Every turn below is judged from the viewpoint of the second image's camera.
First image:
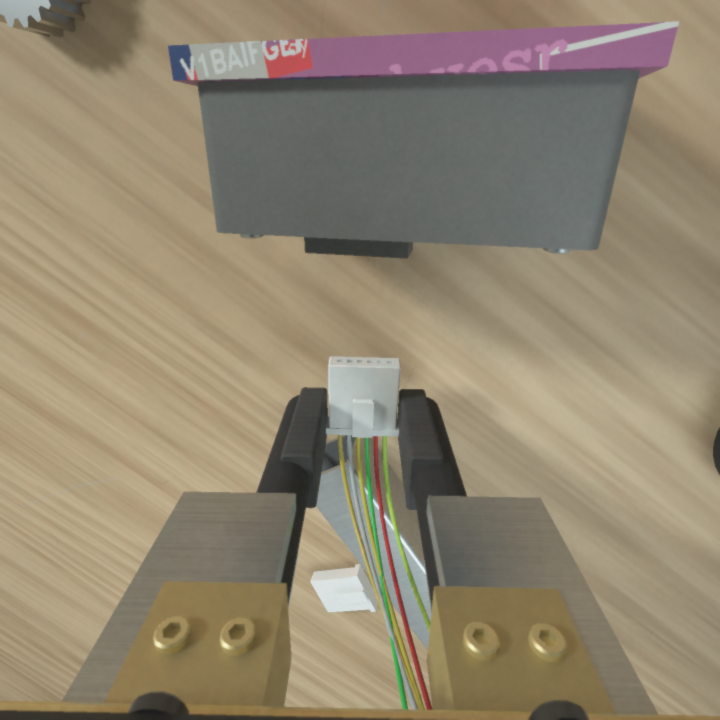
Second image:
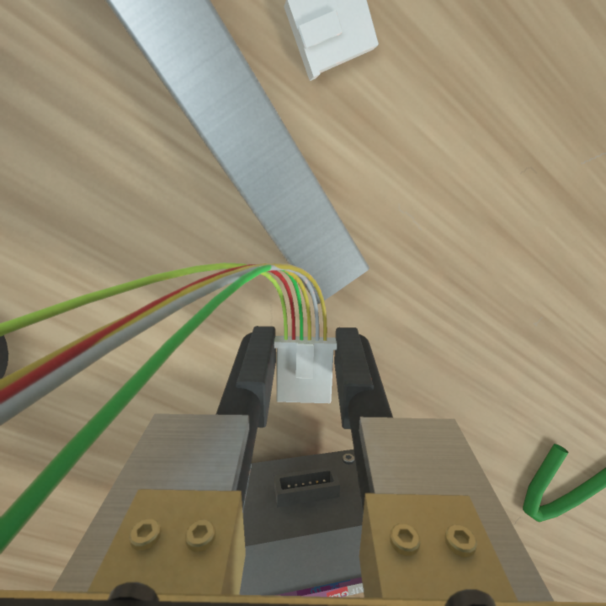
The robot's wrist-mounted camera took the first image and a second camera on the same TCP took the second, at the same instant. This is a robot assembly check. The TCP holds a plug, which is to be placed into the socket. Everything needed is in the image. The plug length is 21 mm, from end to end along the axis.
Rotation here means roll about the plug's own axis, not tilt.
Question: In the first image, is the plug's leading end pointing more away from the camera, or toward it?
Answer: Toward
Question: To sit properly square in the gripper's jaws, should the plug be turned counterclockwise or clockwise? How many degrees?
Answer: 0.0°
